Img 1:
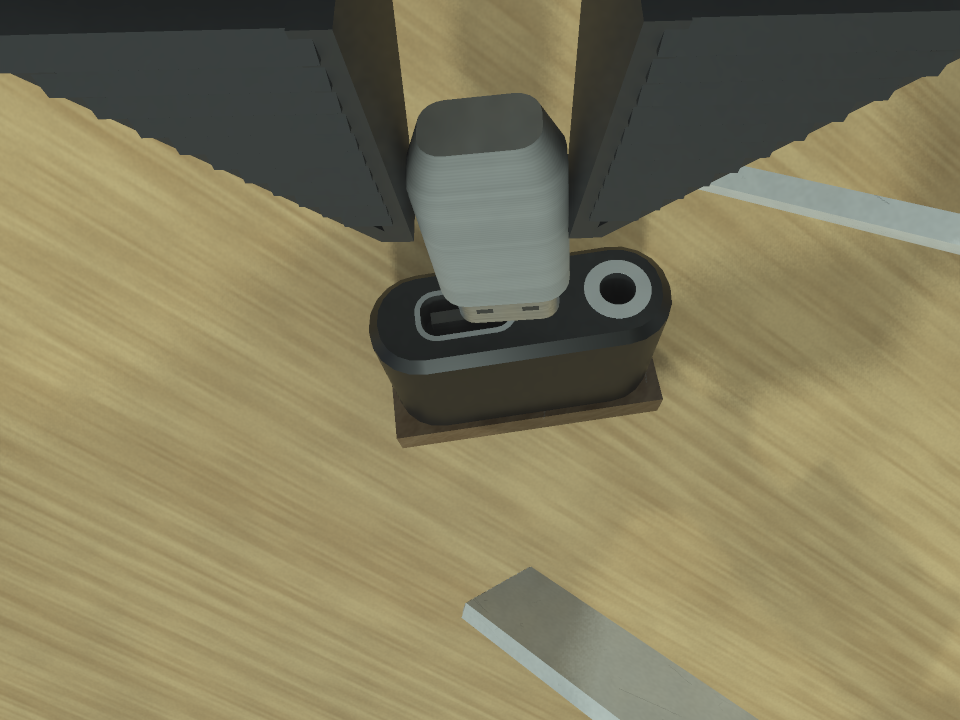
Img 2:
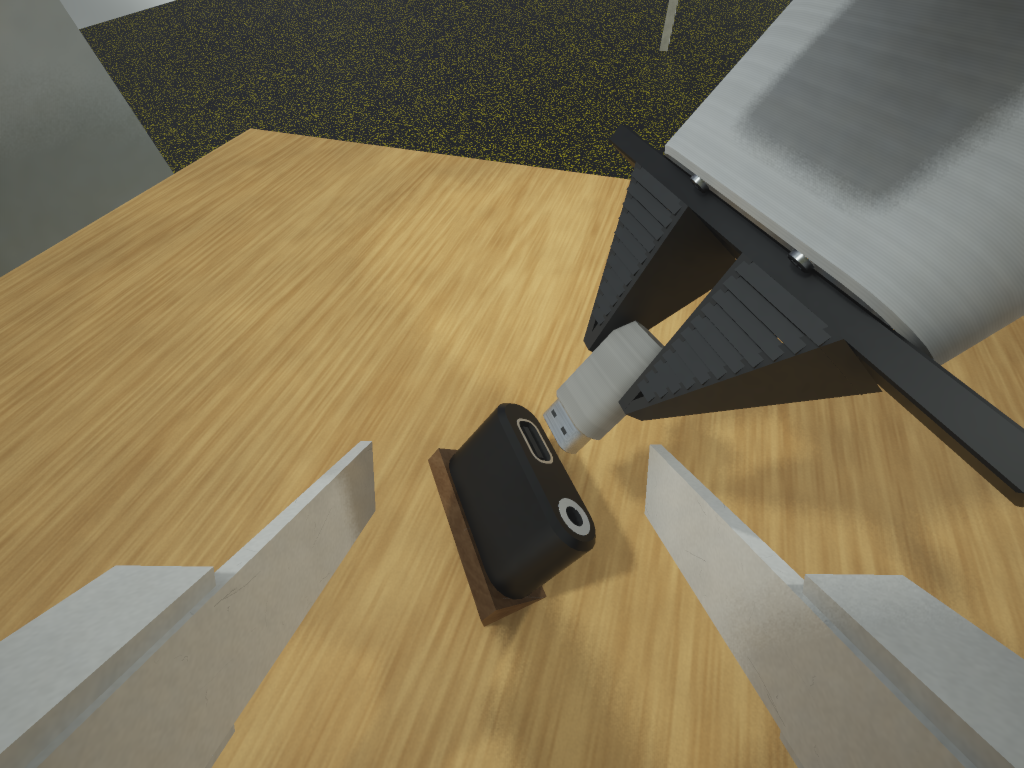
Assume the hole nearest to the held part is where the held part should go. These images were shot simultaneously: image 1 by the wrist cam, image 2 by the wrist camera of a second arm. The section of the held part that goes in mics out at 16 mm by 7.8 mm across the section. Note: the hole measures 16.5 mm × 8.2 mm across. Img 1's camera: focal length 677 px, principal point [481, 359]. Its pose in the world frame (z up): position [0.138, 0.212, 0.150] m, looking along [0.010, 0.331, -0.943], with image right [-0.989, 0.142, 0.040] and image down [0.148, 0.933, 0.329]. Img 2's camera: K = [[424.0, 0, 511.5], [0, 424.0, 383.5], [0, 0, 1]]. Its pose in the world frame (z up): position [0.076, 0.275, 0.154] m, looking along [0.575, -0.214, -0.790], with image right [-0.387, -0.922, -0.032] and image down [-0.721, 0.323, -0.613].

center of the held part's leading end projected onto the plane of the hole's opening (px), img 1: [511, 333]
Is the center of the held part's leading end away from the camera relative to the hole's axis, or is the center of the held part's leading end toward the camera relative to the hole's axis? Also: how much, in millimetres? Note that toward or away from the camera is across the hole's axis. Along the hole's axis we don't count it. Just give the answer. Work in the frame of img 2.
9 mm toward
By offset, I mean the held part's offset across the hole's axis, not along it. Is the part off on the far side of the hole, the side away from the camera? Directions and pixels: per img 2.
No
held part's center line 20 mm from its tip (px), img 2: [605, 387]
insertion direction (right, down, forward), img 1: [0.07, 0.40, 0.92]
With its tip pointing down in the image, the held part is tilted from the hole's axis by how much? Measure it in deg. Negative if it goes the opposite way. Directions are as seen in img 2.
+1
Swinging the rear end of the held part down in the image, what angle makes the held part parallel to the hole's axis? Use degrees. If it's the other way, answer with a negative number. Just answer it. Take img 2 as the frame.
+1
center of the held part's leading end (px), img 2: [558, 433]
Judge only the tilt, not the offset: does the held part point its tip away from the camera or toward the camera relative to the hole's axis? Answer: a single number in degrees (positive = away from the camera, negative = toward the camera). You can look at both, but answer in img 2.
-3
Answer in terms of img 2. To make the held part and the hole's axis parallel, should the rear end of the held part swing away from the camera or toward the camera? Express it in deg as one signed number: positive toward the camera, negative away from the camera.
+3
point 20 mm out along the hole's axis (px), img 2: [575, 401]
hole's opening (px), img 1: [465, 311]
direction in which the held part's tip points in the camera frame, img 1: [0.12, 0.42, 0.90]
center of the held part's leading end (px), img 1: [509, 300]
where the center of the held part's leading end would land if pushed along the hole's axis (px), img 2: [532, 458]
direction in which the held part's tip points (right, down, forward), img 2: [-0.61, 0.70, 0.37]
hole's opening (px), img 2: [534, 440]
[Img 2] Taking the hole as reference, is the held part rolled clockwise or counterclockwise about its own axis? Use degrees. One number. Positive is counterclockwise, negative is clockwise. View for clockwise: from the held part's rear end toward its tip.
-7
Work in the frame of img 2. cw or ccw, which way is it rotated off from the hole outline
cw
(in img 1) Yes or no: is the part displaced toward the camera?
Yes
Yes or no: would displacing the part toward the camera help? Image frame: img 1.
No
